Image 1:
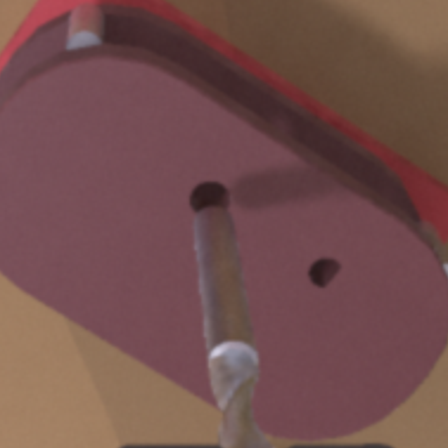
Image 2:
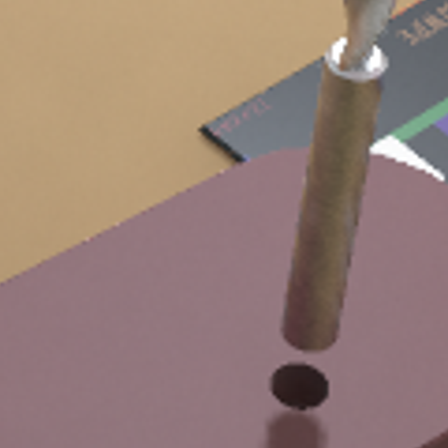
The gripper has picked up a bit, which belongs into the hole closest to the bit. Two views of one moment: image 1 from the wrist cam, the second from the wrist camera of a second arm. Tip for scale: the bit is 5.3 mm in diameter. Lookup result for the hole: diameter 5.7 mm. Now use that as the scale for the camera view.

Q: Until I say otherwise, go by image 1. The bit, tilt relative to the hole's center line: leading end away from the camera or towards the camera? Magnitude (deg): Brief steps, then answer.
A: Leading end at (213, 222)
30 mm back along its center line: (230, 342)
If it were straight, that would be at (230, 342)
The difference has a component of 0.1 px away from the camera
At about 7.96 px/mm, that's 0.1 / 7.96 = 0.0 mm
Its rear end leans asin(0.0 / 30) = 0° that way
Final answer: 0 deg
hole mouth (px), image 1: (210, 199)
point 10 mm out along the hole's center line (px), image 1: (214, 232)
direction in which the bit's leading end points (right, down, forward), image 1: [0.02, -0.29, 0.96]
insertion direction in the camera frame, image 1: [0.02, -0.29, 0.96]
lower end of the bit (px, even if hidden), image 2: (308, 334)
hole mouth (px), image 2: (299, 386)
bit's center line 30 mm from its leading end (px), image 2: (349, 95)
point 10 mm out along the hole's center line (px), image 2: (312, 312)
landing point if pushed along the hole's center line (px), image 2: (299, 386)
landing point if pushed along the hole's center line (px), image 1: (210, 199)

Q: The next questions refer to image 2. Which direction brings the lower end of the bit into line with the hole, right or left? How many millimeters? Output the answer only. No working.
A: 0.0 mm
